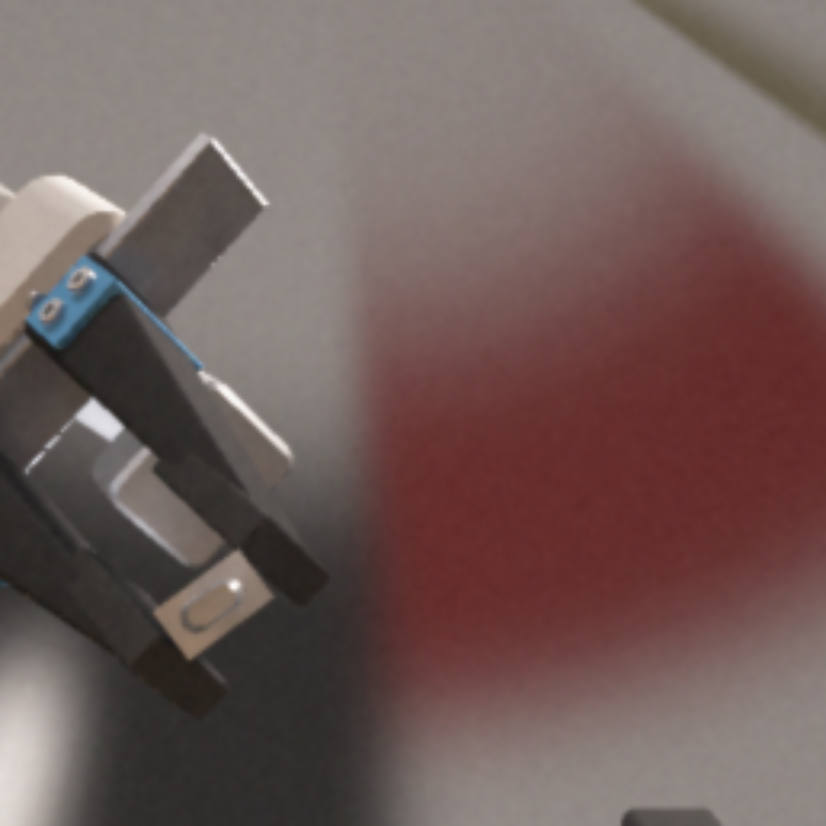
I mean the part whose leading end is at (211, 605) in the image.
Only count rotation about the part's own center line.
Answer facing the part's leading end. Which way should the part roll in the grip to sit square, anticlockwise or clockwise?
Anticlockwise

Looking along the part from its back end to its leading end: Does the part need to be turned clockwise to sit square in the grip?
Yes

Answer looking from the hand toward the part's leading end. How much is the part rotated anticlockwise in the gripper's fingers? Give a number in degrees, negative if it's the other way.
11

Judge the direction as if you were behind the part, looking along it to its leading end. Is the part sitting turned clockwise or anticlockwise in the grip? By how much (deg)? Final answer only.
Anticlockwise, 11°
